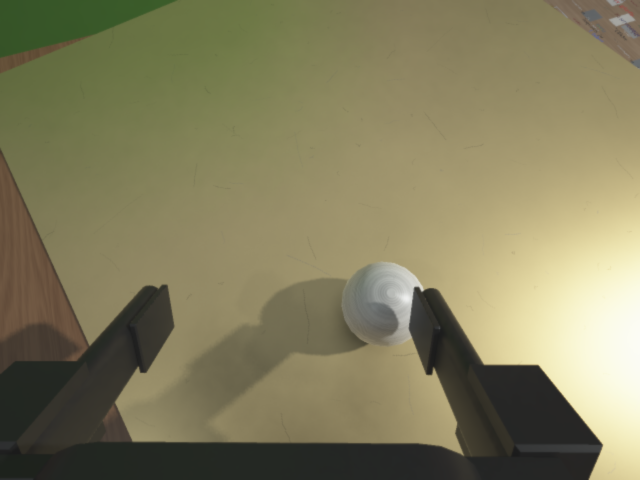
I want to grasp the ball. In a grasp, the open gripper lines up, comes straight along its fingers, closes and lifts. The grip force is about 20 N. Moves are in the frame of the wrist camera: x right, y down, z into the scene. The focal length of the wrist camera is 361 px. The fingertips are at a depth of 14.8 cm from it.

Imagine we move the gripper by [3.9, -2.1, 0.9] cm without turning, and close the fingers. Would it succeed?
No.
